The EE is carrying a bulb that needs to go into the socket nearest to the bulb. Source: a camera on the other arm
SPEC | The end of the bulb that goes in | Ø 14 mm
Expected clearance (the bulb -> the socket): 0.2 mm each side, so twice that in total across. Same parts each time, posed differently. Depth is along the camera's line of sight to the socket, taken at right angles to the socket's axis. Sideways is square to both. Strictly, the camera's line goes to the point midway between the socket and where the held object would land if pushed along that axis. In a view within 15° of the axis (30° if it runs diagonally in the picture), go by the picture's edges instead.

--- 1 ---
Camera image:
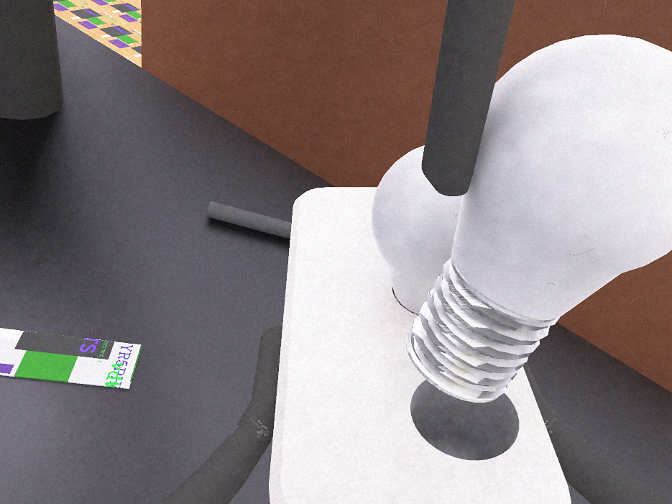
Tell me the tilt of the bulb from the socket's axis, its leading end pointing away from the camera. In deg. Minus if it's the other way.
-10
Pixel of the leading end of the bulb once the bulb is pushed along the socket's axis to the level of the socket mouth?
[444, 408]
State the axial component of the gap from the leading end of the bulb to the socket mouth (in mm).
9 mm

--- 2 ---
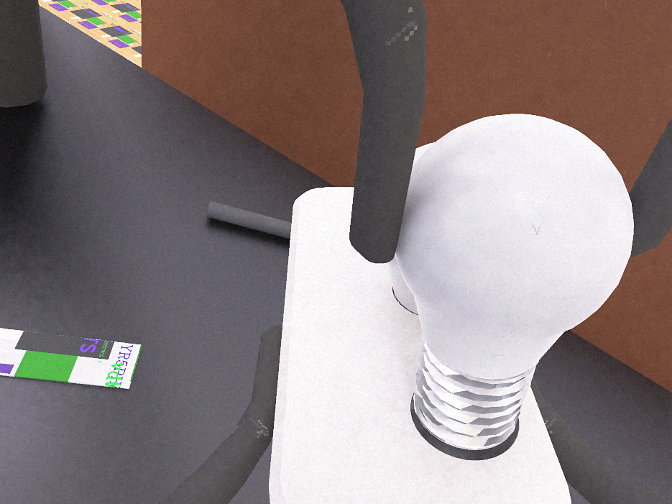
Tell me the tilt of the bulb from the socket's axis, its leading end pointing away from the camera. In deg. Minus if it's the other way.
0
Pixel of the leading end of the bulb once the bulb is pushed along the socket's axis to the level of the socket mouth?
[463, 412]
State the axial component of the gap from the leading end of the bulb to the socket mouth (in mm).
1 mm

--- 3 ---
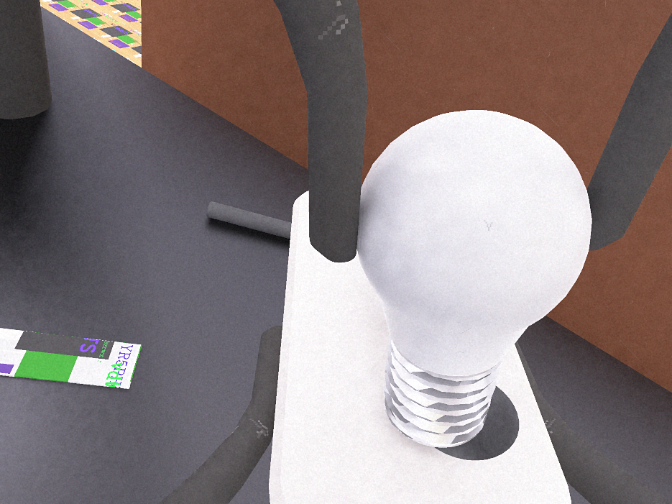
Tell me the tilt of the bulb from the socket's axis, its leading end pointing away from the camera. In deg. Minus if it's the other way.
0
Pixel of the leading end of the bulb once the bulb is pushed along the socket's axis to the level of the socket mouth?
[432, 411]
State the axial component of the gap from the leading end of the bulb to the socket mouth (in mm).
1 mm

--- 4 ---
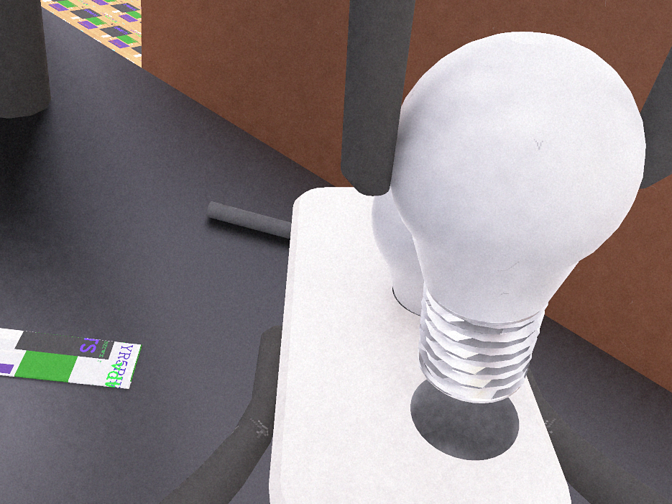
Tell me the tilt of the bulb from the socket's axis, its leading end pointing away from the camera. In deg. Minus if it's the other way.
1
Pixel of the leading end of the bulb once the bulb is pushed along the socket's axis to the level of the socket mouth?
[461, 403]
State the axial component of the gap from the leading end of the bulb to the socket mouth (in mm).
8 mm

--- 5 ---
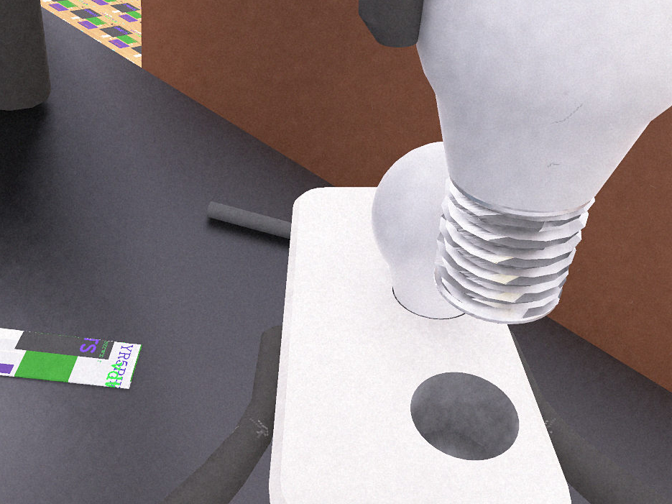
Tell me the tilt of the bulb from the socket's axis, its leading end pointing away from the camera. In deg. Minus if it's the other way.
0
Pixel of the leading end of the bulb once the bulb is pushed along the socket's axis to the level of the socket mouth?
[463, 412]
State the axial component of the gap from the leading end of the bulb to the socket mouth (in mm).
23 mm

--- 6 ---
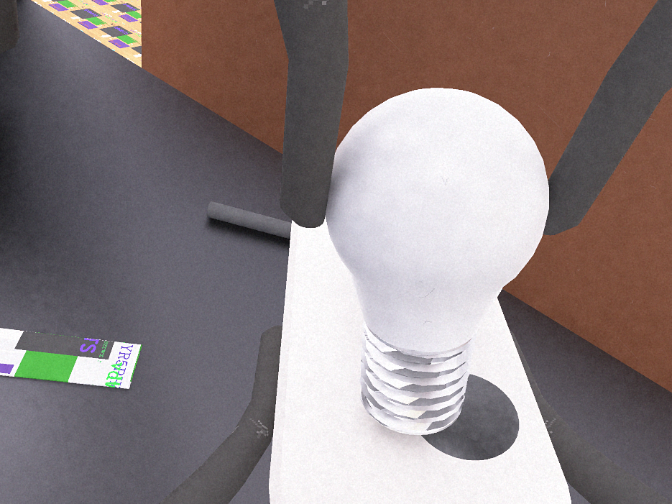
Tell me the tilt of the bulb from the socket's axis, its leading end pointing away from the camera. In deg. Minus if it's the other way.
-6
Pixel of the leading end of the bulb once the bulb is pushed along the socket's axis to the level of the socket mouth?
[409, 408]
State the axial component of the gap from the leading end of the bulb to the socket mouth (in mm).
2 mm
